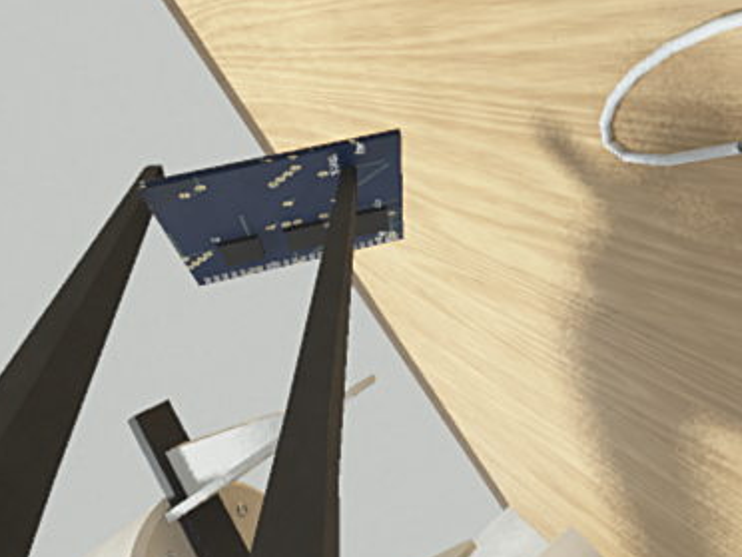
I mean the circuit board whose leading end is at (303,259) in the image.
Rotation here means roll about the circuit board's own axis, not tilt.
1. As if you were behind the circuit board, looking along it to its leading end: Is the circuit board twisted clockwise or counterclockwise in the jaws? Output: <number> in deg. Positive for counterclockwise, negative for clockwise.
15

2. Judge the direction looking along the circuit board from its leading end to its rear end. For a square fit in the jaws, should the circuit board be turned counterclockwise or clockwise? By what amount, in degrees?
15° counterclockwise
